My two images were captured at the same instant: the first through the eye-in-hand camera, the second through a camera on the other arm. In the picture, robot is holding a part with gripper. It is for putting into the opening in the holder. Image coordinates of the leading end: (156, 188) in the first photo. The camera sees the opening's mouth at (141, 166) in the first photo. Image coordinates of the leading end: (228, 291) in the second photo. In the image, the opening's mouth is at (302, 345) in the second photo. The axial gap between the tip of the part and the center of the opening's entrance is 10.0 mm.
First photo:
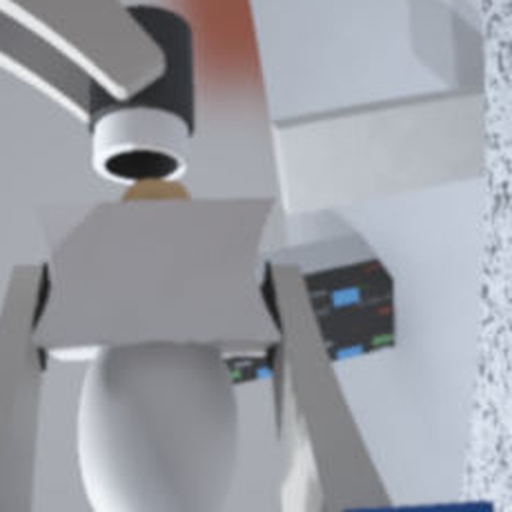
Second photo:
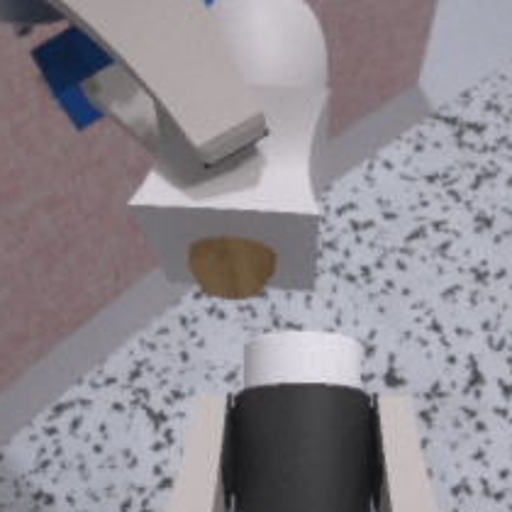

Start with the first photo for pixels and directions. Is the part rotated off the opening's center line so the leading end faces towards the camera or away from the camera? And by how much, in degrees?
Towards, 5 degrees
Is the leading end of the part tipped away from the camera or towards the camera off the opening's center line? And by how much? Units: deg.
Towards, 5 degrees
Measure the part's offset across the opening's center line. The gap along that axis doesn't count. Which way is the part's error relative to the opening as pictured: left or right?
Right
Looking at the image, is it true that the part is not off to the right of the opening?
No
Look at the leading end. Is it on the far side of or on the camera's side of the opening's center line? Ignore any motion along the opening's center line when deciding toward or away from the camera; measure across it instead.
Camera's side
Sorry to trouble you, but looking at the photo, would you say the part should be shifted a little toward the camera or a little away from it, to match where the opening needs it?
away
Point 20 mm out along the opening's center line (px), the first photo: (140, 263)
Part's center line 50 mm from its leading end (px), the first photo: (159, 482)
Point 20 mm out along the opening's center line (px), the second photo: (302, 226)
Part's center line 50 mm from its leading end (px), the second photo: (258, 42)
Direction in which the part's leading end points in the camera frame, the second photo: [-0.08, 0.99, -0.10]
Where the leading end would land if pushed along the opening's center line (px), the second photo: (227, 350)
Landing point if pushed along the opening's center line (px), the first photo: (156, 137)
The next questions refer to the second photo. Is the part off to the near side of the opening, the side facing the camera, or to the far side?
far
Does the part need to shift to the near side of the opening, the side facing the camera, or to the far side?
near
